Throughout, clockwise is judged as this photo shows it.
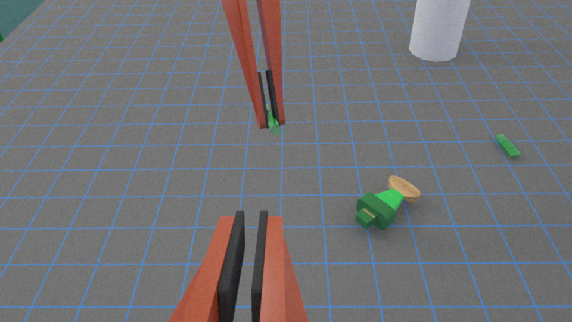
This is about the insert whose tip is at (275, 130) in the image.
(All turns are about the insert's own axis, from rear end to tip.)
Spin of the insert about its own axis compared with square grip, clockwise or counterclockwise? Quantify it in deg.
14.1° counterclockwise
